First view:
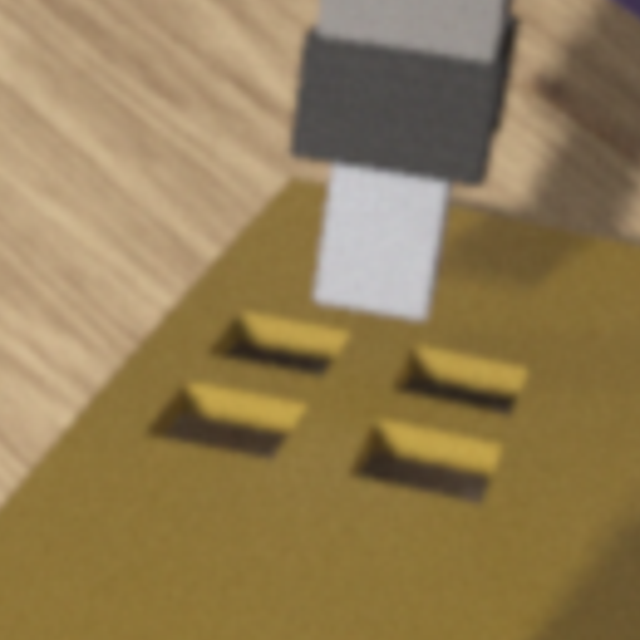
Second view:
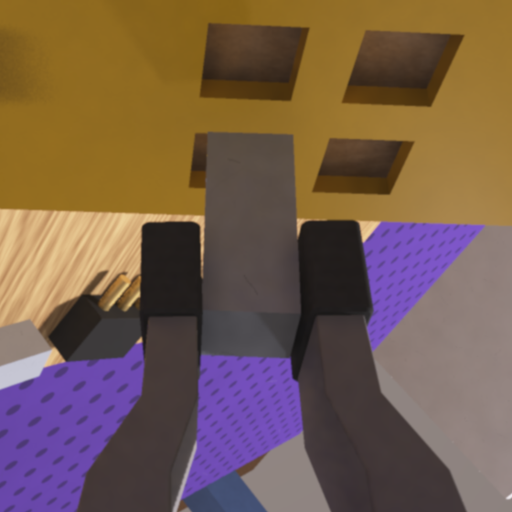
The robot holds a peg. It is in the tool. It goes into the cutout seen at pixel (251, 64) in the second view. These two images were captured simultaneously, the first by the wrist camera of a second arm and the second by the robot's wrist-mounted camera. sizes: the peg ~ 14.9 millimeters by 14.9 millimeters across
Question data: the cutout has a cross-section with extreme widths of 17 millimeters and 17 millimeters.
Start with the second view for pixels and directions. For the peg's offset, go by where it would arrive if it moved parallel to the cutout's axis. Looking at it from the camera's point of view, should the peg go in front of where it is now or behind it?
front
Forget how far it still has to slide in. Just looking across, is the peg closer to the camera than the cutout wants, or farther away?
farther away
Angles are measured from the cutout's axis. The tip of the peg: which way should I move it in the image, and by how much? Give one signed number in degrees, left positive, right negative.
3.0°
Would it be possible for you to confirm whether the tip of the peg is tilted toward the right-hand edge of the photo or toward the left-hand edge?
It is tilted toward the right-hand edge.
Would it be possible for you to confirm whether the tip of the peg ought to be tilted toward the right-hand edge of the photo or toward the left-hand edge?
It ought to be tilted toward the left-hand edge.
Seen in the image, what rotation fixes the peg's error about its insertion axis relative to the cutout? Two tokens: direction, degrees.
clockwise 4.0
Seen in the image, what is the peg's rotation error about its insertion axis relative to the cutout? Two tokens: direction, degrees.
anticlockwise 4.0
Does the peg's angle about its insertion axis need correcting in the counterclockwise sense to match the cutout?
No.
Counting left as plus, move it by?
-2.1 mm
